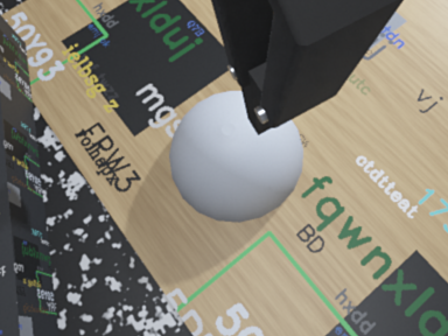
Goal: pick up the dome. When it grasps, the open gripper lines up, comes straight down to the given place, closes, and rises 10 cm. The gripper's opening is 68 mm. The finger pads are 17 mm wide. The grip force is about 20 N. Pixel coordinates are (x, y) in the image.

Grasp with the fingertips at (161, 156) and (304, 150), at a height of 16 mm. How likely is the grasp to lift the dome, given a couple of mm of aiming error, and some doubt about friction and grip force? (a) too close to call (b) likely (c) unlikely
a
